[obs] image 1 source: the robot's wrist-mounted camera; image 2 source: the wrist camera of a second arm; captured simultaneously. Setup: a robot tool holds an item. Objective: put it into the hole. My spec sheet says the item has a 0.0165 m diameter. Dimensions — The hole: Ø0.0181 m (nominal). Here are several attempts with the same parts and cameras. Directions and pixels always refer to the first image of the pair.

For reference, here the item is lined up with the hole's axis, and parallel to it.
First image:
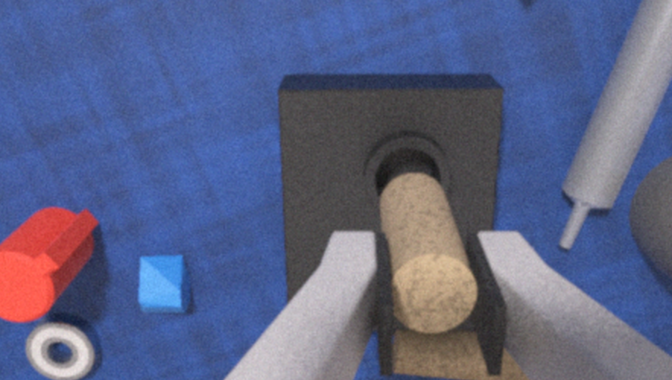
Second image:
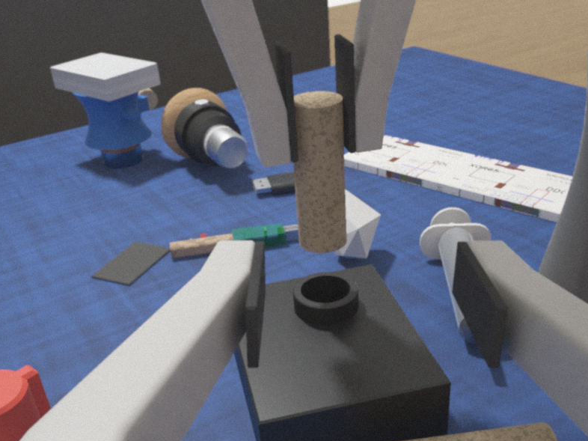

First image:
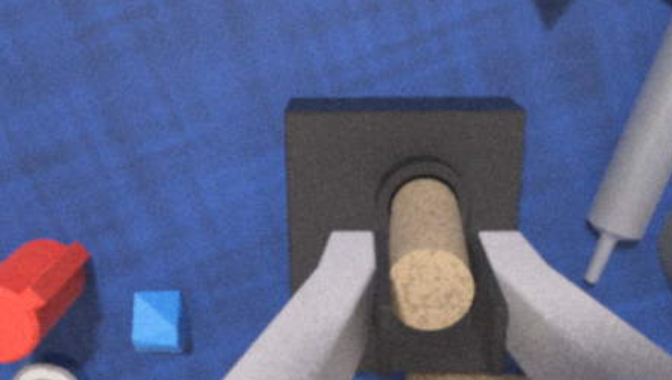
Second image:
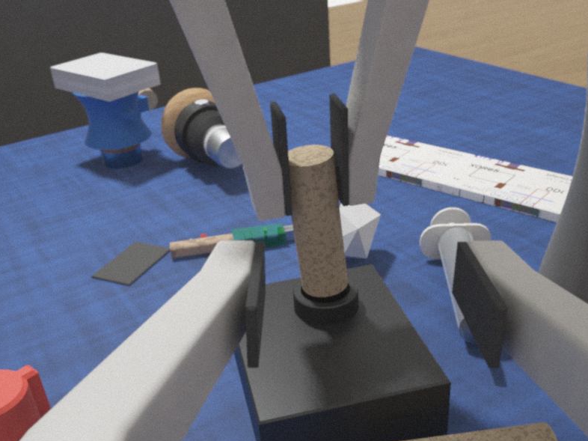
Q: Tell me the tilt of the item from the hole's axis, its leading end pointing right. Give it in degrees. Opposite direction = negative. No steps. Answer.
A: +4
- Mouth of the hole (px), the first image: x=423, y=208

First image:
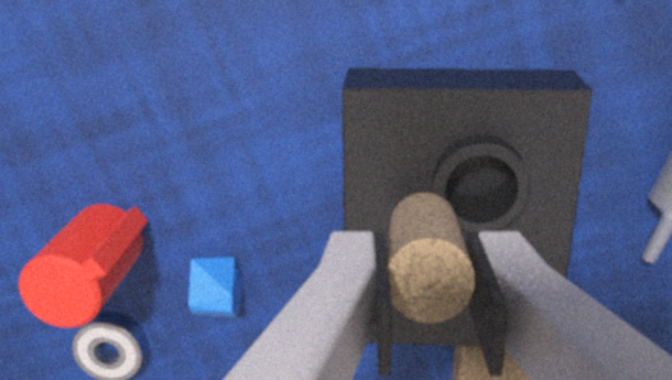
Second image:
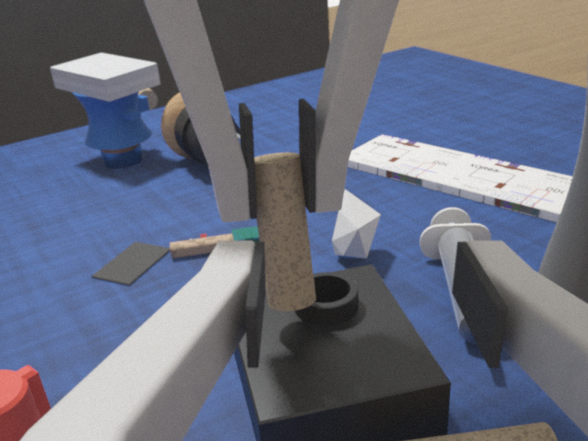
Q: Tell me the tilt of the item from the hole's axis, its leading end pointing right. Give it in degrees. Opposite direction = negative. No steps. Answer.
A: -2
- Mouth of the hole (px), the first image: x=481, y=190

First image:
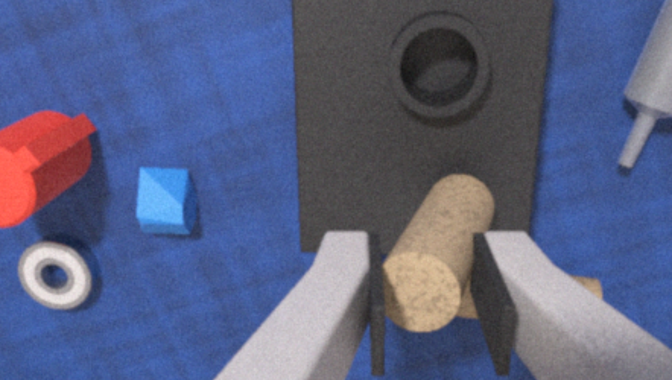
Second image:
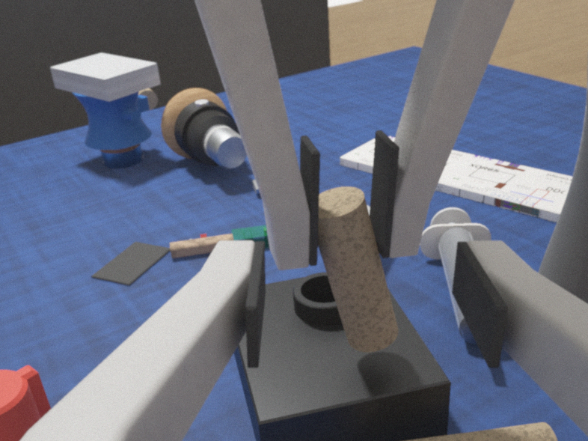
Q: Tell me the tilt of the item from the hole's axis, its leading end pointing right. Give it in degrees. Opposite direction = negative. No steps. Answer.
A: +12
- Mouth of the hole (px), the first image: x=438, y=68

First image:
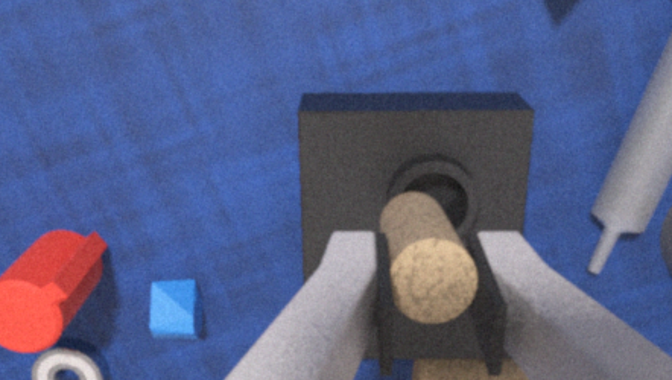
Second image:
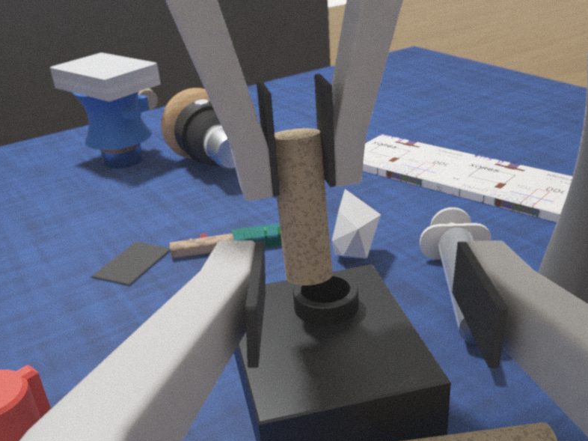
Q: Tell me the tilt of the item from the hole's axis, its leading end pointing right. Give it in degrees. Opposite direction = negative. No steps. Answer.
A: -2
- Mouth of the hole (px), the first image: x=433, y=206

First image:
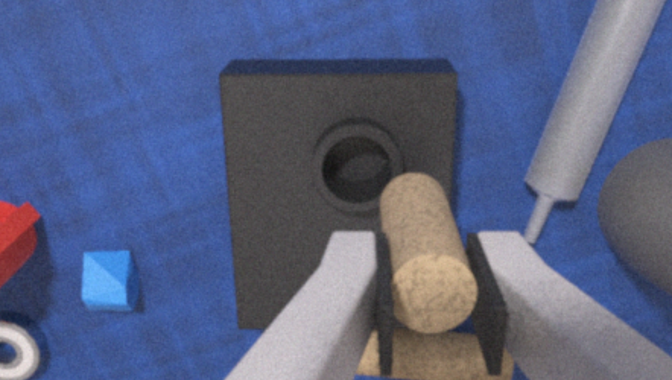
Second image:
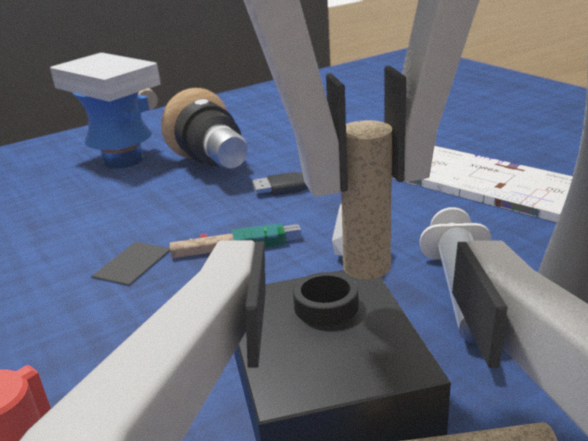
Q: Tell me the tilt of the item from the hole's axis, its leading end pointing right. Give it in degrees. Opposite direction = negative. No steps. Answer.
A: 0
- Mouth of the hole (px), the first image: x=356, y=170
